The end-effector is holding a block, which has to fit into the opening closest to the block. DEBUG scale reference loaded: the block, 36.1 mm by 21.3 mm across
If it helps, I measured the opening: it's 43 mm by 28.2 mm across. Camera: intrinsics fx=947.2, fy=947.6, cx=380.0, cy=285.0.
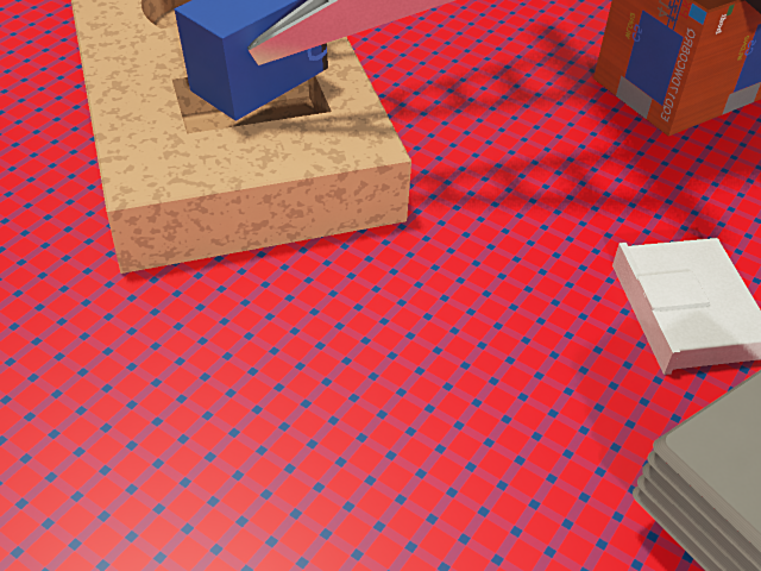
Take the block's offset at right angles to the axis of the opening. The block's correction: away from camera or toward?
Toward the camera.
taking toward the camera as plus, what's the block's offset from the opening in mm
-1.8 mm
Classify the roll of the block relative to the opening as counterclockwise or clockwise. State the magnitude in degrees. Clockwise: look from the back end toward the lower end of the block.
counterclockwise, 28°
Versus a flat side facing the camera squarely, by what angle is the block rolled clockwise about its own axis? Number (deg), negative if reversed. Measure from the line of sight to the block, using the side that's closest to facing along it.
-36
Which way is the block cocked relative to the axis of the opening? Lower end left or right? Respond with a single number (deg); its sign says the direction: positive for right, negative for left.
3
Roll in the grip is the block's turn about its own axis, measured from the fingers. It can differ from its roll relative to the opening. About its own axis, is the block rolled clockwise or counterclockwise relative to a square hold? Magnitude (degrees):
counterclockwise, 28°
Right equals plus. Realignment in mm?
-3.2 mm
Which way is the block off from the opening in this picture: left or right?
right
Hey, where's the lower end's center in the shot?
[260, 79]
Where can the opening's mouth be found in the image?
[250, 95]
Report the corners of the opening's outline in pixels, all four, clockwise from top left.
[171, 79], [308, 60], [331, 111], [186, 133]
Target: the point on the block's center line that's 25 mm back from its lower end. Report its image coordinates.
[250, 5]
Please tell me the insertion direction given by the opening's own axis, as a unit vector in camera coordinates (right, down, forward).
[-0.04, 0.69, 0.72]
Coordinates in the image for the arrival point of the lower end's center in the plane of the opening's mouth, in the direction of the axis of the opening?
[260, 91]
